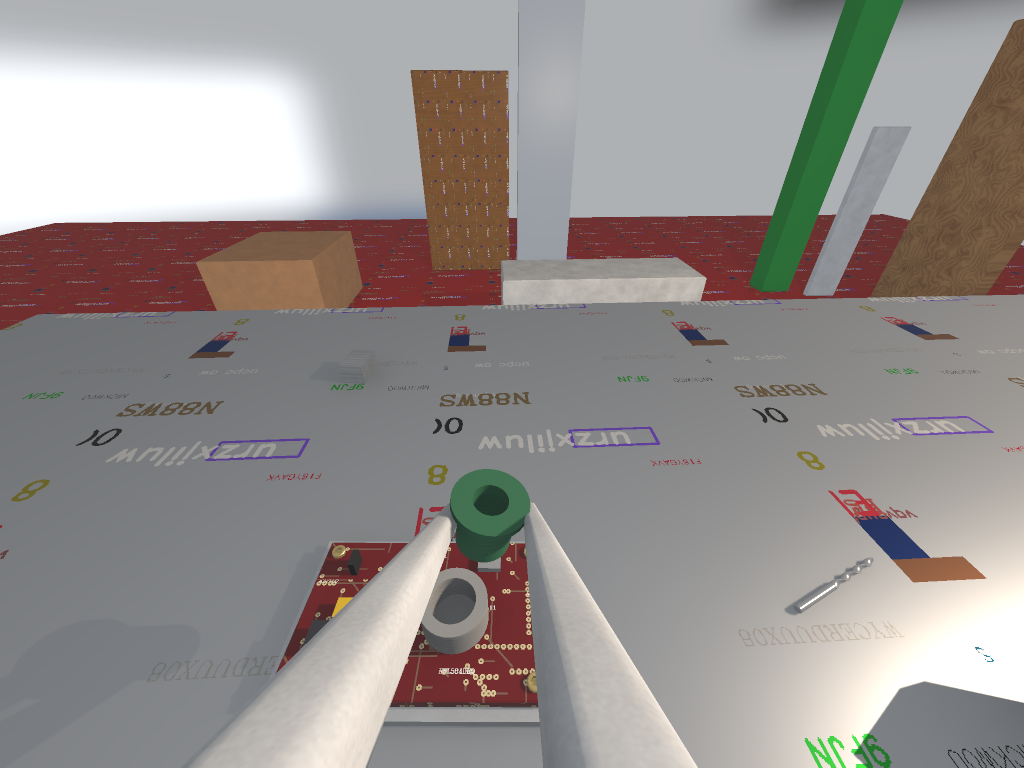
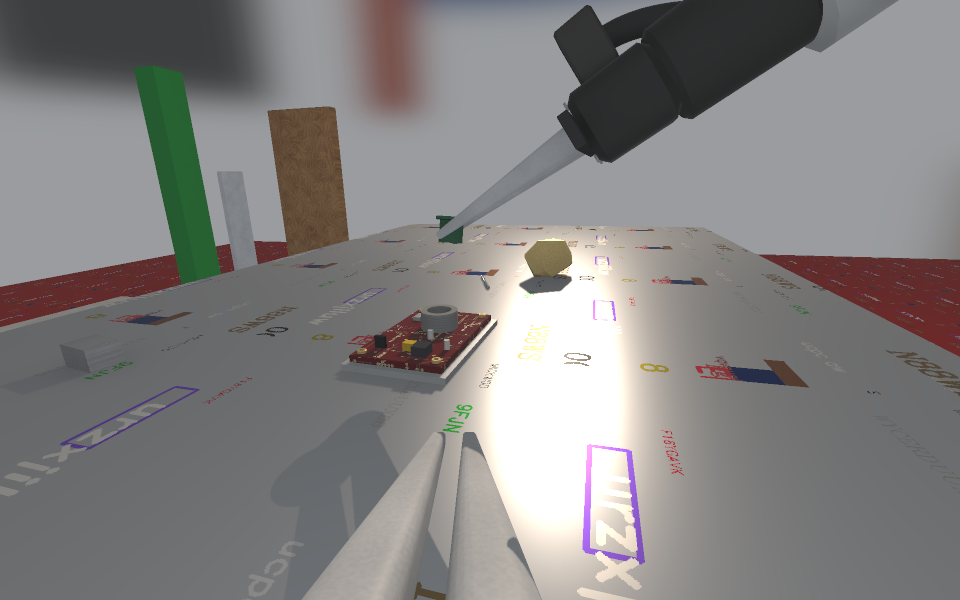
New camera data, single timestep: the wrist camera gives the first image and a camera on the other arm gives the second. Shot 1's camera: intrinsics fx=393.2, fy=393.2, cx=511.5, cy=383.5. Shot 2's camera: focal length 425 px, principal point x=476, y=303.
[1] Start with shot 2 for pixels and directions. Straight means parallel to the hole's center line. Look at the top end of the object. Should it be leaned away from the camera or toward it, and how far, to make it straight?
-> Toward the camera, 8 degrees

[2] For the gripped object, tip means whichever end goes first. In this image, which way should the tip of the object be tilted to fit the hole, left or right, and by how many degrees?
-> Right, 6 degrees

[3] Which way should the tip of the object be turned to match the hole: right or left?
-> Right

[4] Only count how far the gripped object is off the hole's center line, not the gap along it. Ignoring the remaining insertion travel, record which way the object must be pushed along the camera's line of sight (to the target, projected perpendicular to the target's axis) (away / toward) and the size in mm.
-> Toward, 10.4 mm

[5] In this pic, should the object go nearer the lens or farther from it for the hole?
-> Nearer

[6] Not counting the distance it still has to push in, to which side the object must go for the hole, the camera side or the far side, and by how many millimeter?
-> To the camera side, 10.4 mm.

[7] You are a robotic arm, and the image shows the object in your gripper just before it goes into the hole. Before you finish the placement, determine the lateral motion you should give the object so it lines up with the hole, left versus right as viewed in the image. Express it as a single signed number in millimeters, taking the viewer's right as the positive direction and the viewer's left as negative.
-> -9.7 mm

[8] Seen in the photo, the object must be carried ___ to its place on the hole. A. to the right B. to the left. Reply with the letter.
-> B

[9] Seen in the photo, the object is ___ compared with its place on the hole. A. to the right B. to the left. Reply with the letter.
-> A
